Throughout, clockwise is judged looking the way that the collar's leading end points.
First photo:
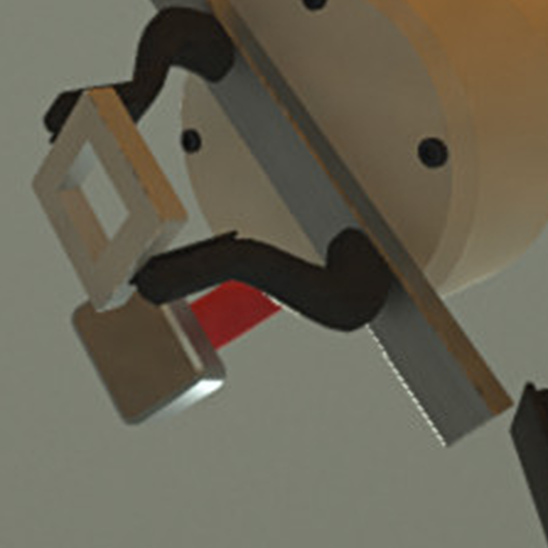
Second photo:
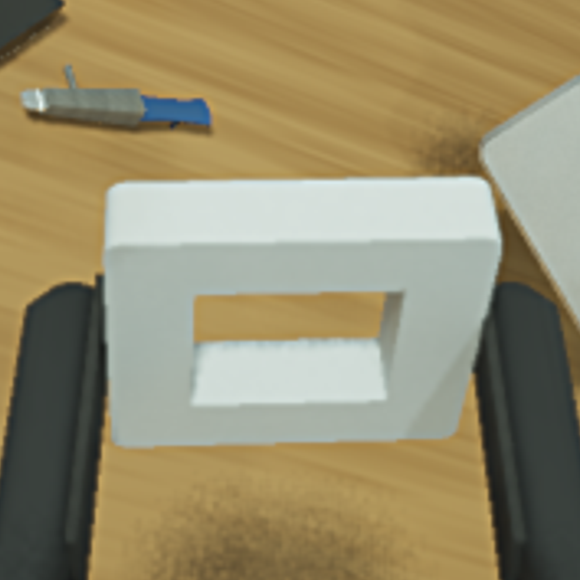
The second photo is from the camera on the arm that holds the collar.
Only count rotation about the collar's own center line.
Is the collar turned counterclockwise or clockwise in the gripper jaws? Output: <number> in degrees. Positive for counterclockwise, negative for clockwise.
-3
